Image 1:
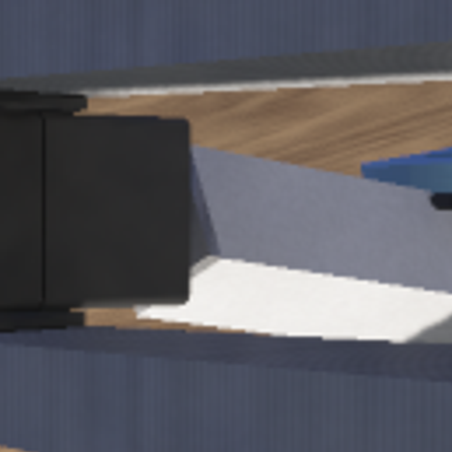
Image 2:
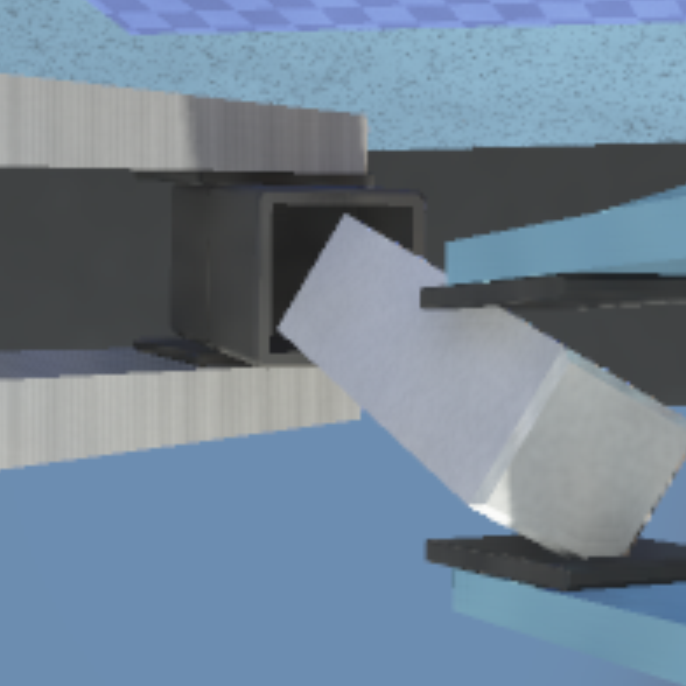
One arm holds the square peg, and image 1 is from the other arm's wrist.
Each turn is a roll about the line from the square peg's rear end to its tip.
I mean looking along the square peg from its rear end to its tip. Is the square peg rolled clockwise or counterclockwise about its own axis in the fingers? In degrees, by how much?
Clockwise, 29.0 degrees
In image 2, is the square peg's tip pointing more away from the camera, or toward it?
Away
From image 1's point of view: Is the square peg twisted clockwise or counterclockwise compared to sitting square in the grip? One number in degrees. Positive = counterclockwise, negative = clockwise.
29.0
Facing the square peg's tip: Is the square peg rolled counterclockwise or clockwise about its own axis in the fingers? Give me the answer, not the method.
Counterclockwise
